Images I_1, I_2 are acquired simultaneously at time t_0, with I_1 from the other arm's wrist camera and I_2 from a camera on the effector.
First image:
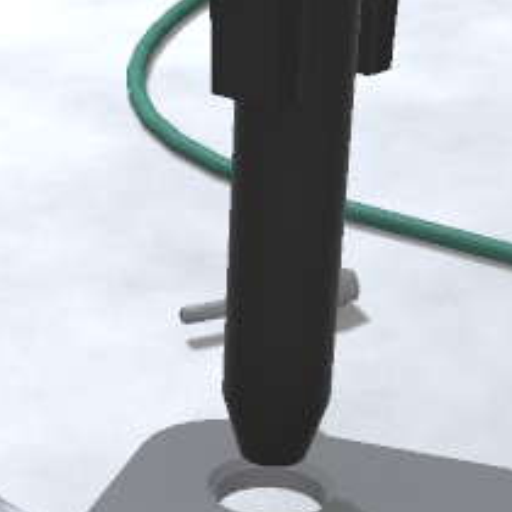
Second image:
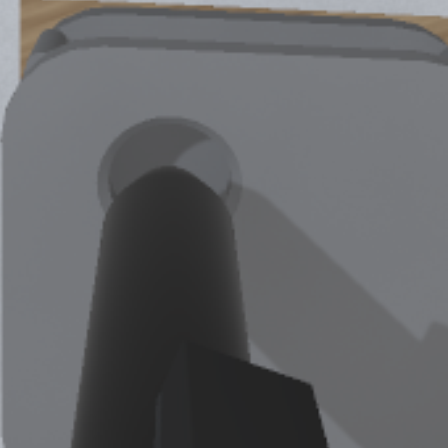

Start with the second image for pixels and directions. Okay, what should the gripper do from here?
It's lined up and straight, so push it straight in.
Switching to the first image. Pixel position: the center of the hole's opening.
(271, 485)
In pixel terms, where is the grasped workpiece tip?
(273, 451)
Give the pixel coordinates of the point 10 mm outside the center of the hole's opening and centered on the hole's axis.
(274, 434)
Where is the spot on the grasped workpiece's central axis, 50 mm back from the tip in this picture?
(289, 170)
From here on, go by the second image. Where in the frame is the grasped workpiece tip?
(168, 202)
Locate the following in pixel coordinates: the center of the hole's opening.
(169, 185)
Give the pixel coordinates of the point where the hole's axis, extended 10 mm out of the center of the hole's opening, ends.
(169, 212)
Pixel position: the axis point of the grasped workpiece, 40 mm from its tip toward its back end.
(167, 348)
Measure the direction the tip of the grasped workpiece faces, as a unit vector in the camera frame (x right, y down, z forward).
[-0.01, -0.30, 0.95]
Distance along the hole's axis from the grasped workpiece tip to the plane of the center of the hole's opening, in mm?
6.7 mm
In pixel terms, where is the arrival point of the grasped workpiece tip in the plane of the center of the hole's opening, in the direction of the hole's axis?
(168, 184)
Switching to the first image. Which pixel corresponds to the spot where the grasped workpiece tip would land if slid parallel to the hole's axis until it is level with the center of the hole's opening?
(271, 485)
